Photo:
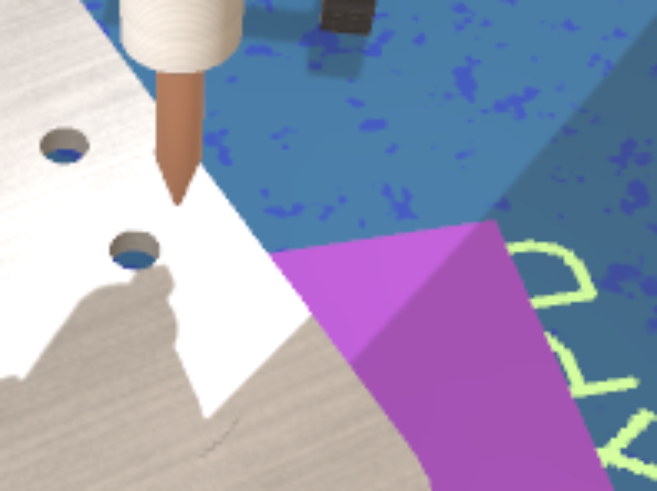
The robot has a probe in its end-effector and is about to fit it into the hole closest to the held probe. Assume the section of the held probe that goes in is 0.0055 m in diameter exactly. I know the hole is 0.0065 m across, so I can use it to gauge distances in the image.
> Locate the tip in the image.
(177, 203)
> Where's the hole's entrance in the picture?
(134, 249)
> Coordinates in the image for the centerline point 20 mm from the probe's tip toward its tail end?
(179, 81)
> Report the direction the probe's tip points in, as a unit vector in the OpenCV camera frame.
[0.09, 0.61, 0.79]
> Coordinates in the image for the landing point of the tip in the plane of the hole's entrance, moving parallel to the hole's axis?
(174, 246)
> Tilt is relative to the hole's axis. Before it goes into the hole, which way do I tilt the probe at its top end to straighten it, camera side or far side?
Camera side
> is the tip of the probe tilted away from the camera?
no
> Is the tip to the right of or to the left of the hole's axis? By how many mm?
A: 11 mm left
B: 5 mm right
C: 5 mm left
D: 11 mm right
B
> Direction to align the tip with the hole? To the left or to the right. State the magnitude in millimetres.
5 mm left
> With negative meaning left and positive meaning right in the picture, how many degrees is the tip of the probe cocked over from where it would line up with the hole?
2°
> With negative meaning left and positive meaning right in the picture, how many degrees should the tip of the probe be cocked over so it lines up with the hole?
-2°
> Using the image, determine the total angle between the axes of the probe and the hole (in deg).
3
